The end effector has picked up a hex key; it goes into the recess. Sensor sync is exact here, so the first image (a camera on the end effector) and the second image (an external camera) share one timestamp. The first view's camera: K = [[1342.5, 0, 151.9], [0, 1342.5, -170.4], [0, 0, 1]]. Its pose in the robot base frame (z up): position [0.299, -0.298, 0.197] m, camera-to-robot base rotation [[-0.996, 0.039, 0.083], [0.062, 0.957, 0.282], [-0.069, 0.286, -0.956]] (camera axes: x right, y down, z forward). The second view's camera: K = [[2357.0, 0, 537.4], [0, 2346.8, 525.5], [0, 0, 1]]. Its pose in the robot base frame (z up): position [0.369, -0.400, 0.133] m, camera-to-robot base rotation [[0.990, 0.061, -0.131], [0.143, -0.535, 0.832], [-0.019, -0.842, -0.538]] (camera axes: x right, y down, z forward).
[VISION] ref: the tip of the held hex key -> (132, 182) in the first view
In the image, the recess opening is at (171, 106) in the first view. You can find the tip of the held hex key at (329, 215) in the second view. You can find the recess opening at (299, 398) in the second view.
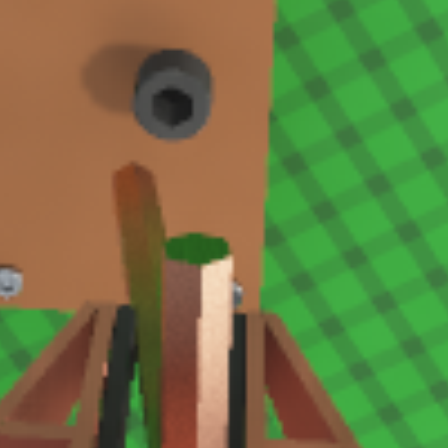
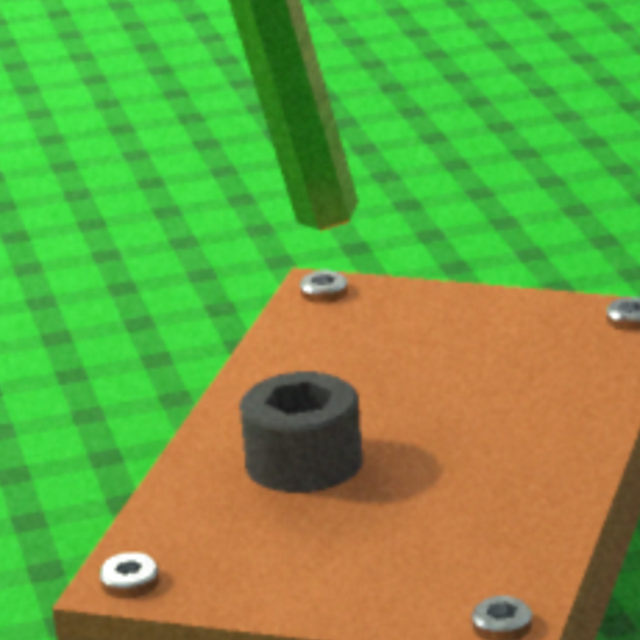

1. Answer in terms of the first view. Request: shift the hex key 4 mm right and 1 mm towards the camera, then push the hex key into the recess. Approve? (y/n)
No. Tilt the hex key's back end 8° left and 9° away from the camera, pivoting on its tip. Then make that move, and guide it straight in.
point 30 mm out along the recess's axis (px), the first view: (158, 221)
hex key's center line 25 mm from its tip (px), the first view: (148, 271)
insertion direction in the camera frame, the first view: [0.07, -0.29, 0.96]
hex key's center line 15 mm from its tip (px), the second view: (287, 75)
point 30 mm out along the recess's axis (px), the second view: (275, 115)
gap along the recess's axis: 20 mm
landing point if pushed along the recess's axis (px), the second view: (342, 397)
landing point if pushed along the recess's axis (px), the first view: (143, 111)
